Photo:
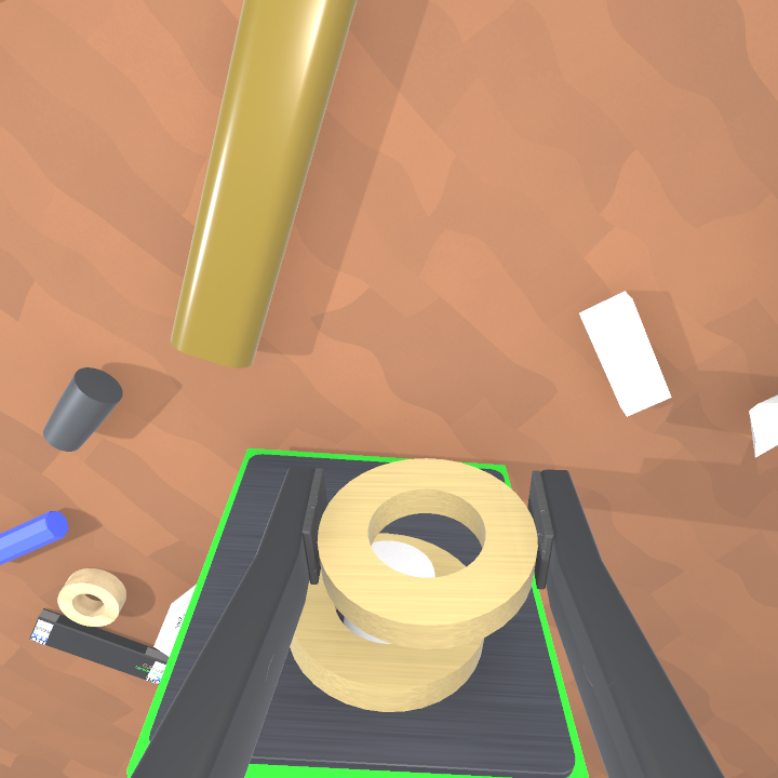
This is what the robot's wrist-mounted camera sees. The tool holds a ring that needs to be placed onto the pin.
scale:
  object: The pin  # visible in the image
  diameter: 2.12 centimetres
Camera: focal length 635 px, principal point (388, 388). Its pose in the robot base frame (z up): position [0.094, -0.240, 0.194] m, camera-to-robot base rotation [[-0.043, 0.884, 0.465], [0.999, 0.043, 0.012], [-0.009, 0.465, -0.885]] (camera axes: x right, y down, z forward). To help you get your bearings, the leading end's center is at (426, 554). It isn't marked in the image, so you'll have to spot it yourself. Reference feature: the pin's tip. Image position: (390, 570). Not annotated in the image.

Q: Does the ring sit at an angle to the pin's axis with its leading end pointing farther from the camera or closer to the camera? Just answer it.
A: farther
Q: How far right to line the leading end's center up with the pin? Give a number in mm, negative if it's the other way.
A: -7.9
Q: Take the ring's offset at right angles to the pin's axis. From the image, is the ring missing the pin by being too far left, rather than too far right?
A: No
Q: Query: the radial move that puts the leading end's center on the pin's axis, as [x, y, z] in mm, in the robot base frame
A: [-0.2, -7.8, -1.3]
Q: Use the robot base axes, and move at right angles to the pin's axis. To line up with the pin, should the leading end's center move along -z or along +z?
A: -z
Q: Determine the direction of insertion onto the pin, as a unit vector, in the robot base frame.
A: [1.00, -0.03, 0.00]
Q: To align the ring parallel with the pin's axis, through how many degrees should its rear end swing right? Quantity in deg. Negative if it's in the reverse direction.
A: 5
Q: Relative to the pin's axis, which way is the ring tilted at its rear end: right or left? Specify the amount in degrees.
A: left, 5°
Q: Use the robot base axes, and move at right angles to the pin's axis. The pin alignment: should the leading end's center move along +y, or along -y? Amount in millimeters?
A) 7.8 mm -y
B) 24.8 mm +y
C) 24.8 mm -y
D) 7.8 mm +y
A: A
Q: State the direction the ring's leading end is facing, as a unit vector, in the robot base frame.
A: [0.99, 0.07, -0.12]
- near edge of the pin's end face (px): (385, 603)
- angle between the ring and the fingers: 90°
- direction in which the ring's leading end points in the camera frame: [0.03, 0.82, 0.57]
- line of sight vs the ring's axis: 41°
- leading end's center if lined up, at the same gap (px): (393, 548)
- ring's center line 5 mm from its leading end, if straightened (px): (428, 538)
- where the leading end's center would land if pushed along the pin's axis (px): (423, 576)
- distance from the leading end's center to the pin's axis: 8.0 mm
